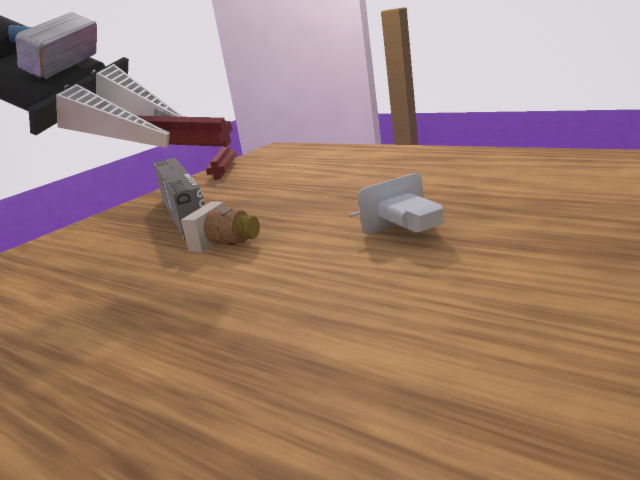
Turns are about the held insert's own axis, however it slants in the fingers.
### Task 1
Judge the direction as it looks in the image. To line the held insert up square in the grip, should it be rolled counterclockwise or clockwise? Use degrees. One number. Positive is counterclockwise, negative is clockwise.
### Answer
-7

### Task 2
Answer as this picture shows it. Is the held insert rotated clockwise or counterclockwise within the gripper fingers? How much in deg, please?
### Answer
Counterclockwise, 7 degrees

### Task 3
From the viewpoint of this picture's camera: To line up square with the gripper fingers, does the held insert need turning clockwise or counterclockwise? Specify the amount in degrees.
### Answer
Clockwise, 7 degrees
